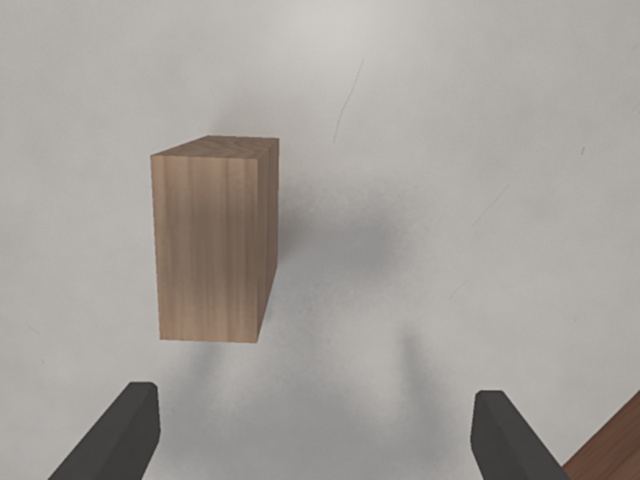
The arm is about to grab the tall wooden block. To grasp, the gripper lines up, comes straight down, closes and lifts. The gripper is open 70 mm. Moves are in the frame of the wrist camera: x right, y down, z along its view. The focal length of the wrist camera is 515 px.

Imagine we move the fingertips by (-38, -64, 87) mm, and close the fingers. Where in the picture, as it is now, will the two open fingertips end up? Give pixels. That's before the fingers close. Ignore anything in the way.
(131, 174) and (309, 178)

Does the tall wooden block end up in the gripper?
Yes.
